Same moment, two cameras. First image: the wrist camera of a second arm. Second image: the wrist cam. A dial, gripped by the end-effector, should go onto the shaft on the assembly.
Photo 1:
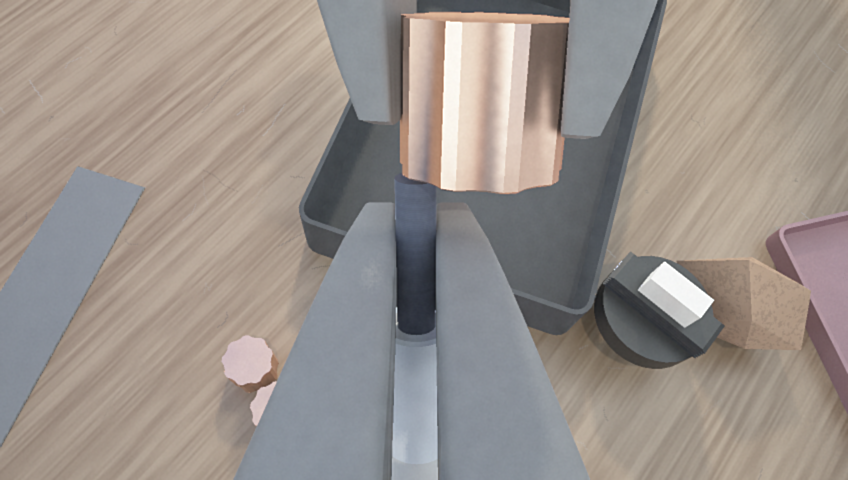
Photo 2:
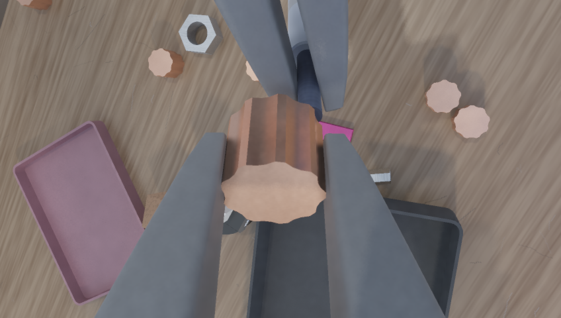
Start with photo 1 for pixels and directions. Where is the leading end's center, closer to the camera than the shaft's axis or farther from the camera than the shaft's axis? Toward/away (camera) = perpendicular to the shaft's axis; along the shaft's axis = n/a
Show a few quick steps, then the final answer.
Photo 1: leading end at (479, 169), shaft at (415, 177)
Photo 2: leading end at (275, 128), shaft at (310, 116)
Let g be the gap along the axis, d the offset away from photo 1's camera, and s the offset to the right in photo 1
s ≈ 10.0 mm
In photo 1 it looks 1.2 mm out along the axis: 0.95 g + 0.32 d - 0.02 s = 1.2
In photo 2 it looks 2.8 mm out along the axis: 0.67 g + 0.73 d + 0.12 s = 2.8
Solving: g = 1.1 mm, d = 1.2 mm
So: Farther

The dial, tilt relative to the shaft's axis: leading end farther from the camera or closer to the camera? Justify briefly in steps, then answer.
If it were straight, the dial would be seen about 72° from end-on
It's seen about 74° from end-on
Its tail end leans 74 - 72 = 2° farther from the camera, so its leading end points closer to the camera
So: Closer
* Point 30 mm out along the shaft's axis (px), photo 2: (315, 206)
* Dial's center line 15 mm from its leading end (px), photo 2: (273, 171)
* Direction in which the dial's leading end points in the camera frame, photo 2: [0.02, -0.76, 0.65]
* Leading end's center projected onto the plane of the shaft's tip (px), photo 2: (275, 125)
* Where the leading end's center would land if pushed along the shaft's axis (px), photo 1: (479, 176)

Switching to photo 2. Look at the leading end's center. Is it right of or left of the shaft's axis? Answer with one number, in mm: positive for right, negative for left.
-9.5

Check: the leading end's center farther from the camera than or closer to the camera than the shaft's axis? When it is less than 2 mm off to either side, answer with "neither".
Farther

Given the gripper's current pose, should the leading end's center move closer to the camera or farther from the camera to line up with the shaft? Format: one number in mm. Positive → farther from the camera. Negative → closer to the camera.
-3.3
